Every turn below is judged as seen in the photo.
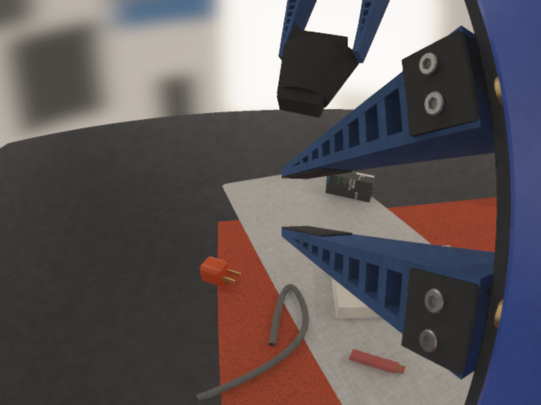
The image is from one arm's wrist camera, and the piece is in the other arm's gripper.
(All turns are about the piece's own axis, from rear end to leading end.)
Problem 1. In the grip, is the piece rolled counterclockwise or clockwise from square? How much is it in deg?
Clockwise, 16.8 deg
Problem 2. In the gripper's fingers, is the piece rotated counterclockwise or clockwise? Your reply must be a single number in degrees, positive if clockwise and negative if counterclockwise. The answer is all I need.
+16.8
